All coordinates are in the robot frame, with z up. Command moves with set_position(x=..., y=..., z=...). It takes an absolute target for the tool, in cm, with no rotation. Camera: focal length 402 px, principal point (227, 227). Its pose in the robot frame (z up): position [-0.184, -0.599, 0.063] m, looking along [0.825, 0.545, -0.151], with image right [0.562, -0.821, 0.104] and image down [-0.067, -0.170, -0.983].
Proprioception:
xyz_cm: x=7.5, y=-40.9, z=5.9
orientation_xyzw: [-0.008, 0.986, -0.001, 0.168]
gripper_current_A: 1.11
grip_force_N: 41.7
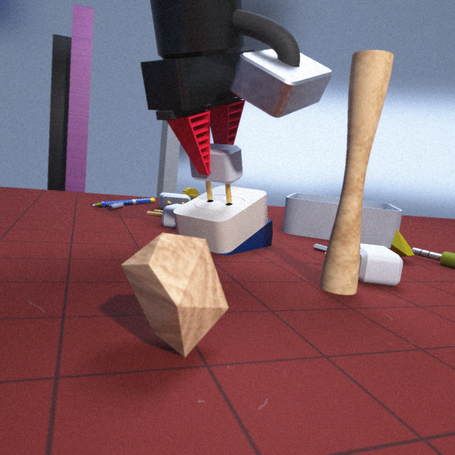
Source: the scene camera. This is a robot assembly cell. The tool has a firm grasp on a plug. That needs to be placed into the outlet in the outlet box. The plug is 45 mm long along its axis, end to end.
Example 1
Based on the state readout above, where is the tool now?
x=7.5, y=-40.9, z=5.9
